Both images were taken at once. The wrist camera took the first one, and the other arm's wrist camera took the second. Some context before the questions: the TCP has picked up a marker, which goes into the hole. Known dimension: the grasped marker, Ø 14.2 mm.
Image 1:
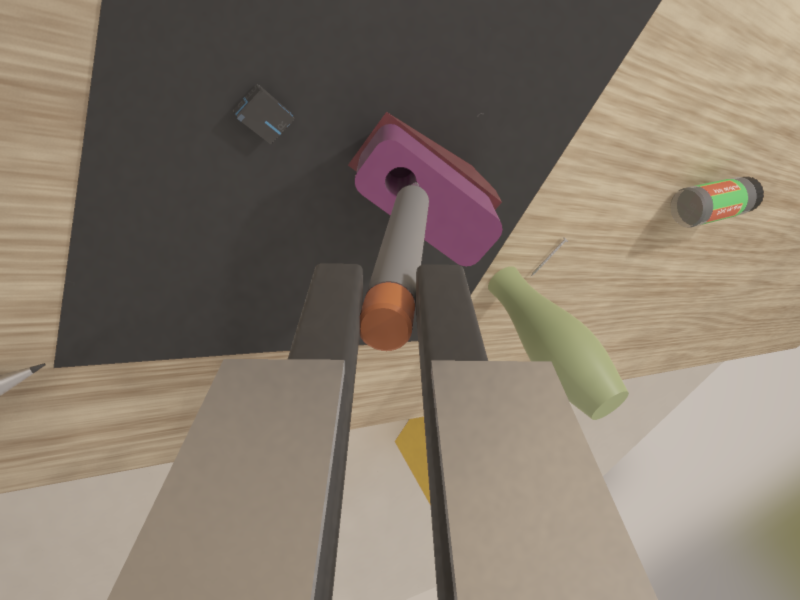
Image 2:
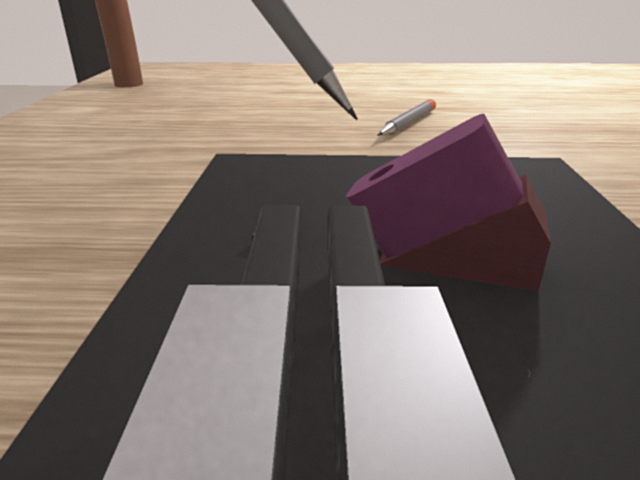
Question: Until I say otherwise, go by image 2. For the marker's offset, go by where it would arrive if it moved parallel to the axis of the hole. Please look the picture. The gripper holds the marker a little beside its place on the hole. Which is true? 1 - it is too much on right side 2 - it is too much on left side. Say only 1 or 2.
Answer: 1
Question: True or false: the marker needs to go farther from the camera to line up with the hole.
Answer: False
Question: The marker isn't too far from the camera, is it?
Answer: Yes, it is.
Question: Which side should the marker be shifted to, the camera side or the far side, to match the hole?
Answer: The camera side, 10 mm.
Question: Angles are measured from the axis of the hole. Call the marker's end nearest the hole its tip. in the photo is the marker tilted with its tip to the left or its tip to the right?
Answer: right
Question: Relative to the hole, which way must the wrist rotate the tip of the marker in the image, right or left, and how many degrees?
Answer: Left, 5 degrees
